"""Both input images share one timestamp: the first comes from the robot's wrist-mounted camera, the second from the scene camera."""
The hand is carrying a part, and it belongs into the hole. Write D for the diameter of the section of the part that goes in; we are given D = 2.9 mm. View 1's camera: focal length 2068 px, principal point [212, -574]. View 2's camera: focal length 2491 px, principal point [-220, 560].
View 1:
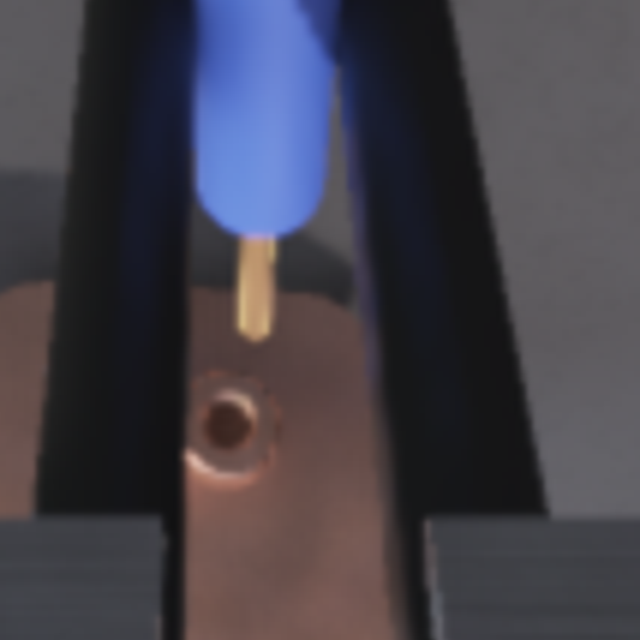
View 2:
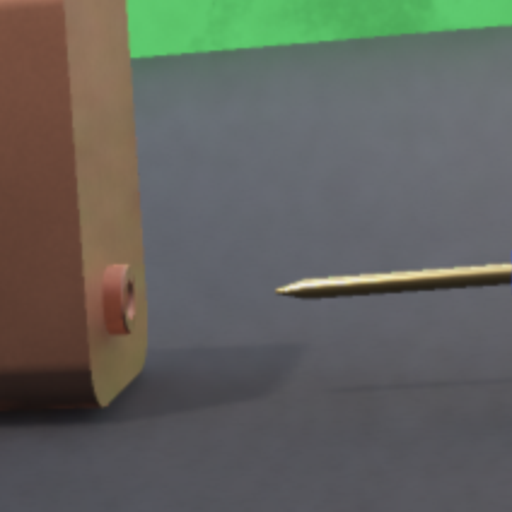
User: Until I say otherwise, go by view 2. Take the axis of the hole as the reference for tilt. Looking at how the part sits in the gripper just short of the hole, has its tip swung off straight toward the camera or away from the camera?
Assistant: Its tip has swung 5.5° toward the camera.
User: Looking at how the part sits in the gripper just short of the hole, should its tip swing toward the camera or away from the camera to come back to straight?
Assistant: Its tip should swing 5.5° away from the camera.
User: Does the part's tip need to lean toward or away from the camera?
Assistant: It needs to lean away from the camera.
